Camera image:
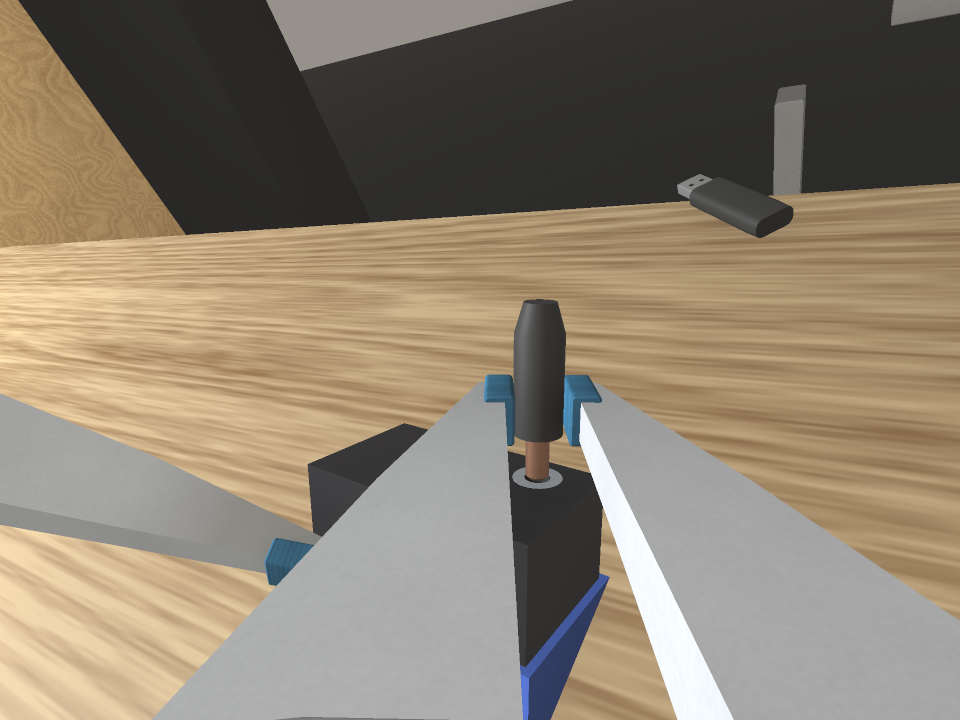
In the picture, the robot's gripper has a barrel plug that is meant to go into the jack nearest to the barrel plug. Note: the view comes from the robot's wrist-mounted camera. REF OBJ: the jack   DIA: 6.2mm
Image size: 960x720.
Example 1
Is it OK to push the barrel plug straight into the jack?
Yes. It's lined up and straight, so slide it straight in.
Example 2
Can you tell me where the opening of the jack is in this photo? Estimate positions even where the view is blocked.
[537, 477]
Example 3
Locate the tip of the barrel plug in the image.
[536, 477]
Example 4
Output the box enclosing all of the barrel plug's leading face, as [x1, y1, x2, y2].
[528, 473, 545, 480]
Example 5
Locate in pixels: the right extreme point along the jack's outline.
[550, 477]
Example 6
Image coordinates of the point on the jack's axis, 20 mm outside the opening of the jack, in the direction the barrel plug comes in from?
[539, 395]
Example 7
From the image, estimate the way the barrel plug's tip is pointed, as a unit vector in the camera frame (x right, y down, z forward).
[0.01, 0.97, 0.25]
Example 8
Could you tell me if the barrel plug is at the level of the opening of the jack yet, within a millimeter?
yes
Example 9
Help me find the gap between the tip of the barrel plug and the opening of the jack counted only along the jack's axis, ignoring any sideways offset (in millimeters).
0.2 mm
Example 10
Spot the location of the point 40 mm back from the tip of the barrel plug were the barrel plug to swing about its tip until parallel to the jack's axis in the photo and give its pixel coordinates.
[540, 307]
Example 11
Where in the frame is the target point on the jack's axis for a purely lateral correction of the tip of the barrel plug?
[537, 476]
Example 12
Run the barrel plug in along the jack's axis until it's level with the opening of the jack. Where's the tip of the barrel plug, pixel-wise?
[536, 477]
